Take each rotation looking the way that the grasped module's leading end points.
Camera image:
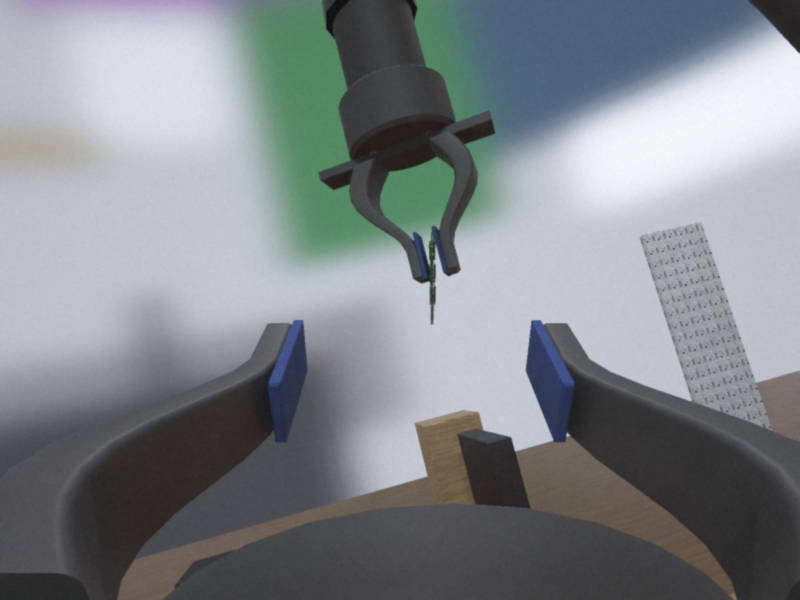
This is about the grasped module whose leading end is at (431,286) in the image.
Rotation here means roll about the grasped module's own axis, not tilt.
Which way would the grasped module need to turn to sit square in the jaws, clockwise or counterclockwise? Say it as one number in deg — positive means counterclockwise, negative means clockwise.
-18
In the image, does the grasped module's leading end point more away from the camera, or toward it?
toward
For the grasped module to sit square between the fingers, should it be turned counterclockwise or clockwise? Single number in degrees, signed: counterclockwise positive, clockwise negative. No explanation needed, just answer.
-18
